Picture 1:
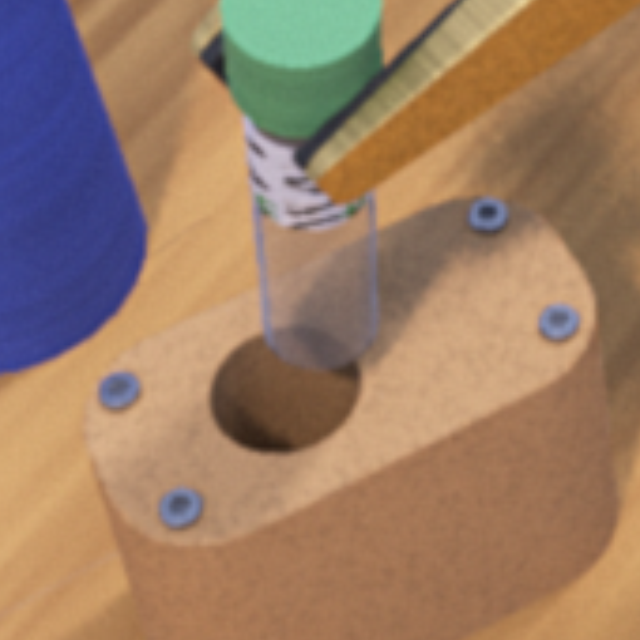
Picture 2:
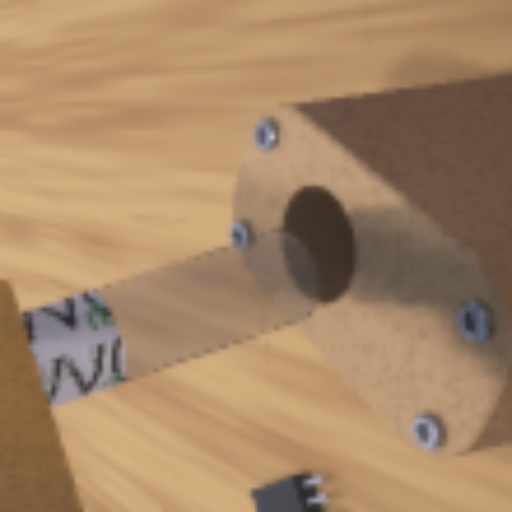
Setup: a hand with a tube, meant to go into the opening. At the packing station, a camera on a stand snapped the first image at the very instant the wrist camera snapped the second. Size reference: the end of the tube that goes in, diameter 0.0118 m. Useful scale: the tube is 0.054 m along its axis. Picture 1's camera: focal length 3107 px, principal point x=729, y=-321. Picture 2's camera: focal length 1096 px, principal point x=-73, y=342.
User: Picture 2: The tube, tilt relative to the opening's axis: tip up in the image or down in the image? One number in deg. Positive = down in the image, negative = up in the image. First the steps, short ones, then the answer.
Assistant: Tip at x=293, y=273
30 mm back along its center line: x=75, y=347
If it were straight, that would be at x=72, y=314
The difference has a component of 33.1 px down in the image
At about 8.43 px/mm, that's 33.1 / 8.43 = 3.9 mm
Its back end leans asin(3.9 / 30) = 7° that way, so its tip points up in the image
Answer: -7
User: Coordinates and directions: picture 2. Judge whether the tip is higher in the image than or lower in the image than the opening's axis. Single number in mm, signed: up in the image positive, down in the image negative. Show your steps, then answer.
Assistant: Tip at x=293, y=273, opening at x=316, y=244
Gap along the axis ≈ 6.9 mm
Pushed straight in, it lands at x=340, y=265
Its miss has a component of 24.2 px down in the image
Scale that way ≈ 7.81 px/mm
Offset = 24.2 / 7.81 = 3.1 mm
Answer: -3.1
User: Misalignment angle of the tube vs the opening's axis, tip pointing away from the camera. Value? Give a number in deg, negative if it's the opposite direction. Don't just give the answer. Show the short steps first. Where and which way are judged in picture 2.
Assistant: If it were straight, the tube would be seen about 57° from end-on
It's seen about 60° from end-on
Its back end leans 60 - 57 = 3° away from the camera, so its tip points toward the camera
Answer: -3
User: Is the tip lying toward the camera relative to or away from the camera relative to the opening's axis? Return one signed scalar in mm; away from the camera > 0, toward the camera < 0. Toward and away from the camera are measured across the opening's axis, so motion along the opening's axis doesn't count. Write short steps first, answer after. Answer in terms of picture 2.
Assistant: Picture 2: tip at x=293, y=273, opening at x=316, y=244
Picture 1: tip at x=321, y=324, opening at x=285, y=388
Let g be the gap along the axis, d the offset away from picture 2's camera, and s the offset downward in picture 2
s ≈ 3.1 mm
In picture 2 it looks 3.3 mm out along the axis: 0.82 g + 0.57 d - 0.01 s = 3.3
In picture 1 it looks 5.3 mm out along the axis: 0.6 g - 0.64 d - 0.48 s = 5.3
Solving: g = 6.9 mm, d = -4.1 mm
Answer: -4.1
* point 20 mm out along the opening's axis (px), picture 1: x=256, y=268
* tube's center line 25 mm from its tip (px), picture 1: x=312, y=185
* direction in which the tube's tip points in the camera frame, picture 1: [-0.06, 0.68, 0.73]
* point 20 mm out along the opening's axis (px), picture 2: x=179, y=269
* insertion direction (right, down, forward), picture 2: [0.95, -0.17, 0.25]
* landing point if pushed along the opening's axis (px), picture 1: x=330, y=364
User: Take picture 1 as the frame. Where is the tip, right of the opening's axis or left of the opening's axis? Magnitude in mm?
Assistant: right, 5.0 mm
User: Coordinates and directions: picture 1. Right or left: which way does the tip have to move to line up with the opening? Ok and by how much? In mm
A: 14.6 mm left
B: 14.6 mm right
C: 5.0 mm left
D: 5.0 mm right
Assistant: C
